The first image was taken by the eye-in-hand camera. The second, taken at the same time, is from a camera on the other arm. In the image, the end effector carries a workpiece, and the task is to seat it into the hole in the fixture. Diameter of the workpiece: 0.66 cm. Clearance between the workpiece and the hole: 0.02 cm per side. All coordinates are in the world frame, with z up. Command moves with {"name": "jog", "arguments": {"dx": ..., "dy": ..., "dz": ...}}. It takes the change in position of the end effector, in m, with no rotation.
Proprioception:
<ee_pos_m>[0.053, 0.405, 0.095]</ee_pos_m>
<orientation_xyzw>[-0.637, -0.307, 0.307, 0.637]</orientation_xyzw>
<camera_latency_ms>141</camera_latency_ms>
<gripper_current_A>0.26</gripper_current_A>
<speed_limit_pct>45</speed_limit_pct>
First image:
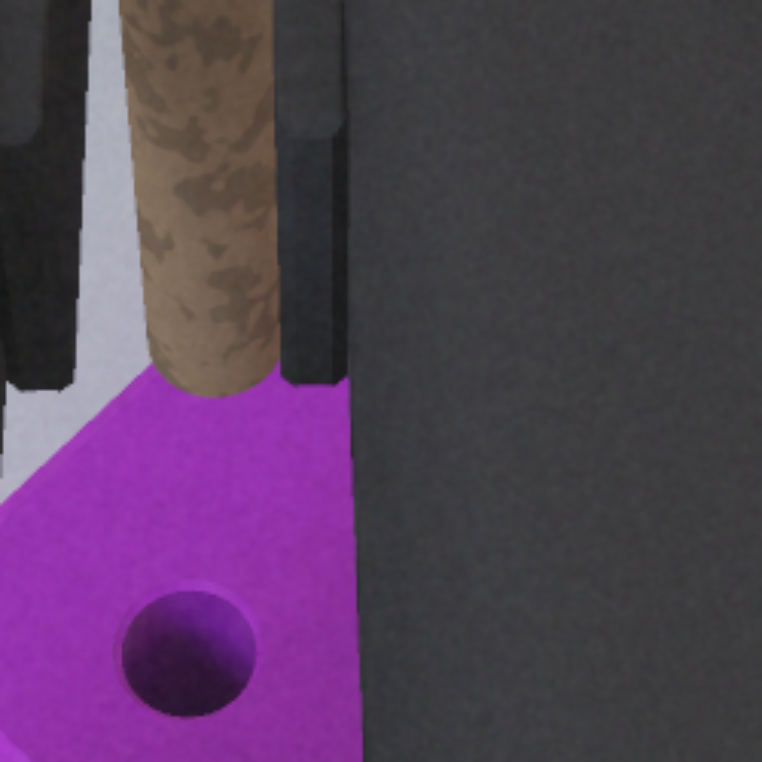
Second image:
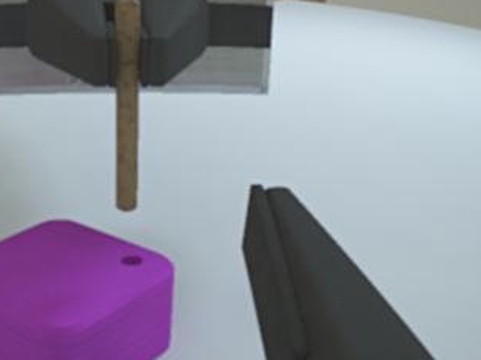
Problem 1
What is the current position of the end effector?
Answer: [0.053, 0.405, 0.095]
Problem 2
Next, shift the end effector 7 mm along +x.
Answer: {"name": "jog", "arguments": {"dx": 0.007, "dy": 0.000, "dz": 0.000}}
